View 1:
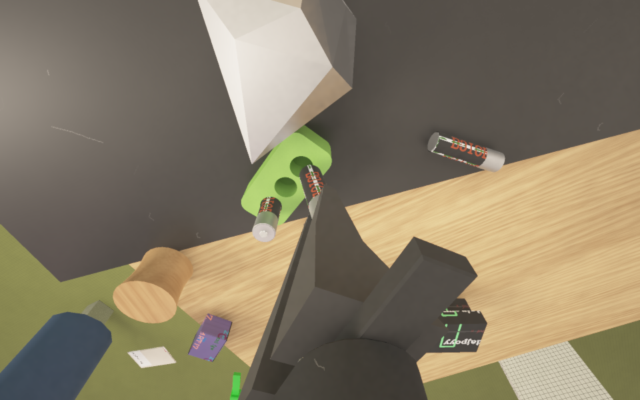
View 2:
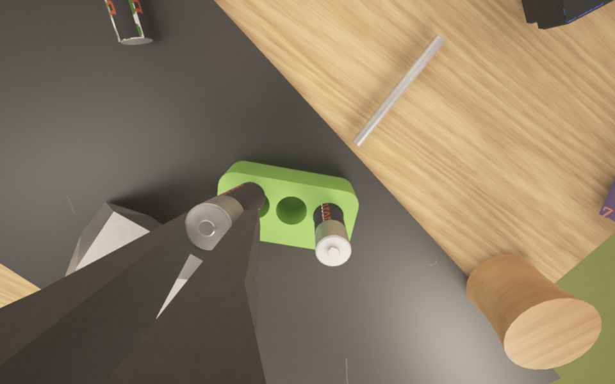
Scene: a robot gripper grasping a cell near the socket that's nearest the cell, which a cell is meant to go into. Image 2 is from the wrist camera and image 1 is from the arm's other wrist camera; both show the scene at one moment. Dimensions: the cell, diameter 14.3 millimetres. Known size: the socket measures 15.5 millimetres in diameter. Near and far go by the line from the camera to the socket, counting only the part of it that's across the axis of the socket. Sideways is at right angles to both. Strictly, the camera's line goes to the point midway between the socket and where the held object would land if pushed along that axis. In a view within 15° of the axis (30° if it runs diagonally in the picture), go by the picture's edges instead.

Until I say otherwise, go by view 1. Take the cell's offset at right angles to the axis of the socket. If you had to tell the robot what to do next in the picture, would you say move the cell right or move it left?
I'd say move it left.
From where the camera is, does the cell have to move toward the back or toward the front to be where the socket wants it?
front
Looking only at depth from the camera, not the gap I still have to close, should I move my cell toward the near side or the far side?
Toward the near side.
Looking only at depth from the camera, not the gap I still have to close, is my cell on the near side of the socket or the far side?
It's on the far side.
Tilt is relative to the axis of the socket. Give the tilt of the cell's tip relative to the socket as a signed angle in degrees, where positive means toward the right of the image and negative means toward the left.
-12°
